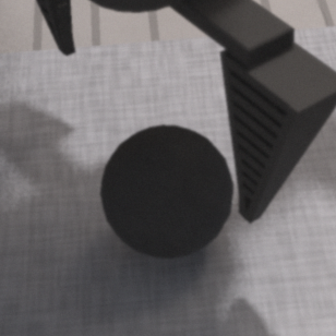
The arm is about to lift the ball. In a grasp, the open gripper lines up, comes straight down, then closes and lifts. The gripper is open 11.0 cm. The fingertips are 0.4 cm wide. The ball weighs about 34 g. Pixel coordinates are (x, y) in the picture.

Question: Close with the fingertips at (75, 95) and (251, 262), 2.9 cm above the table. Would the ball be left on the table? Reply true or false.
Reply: false
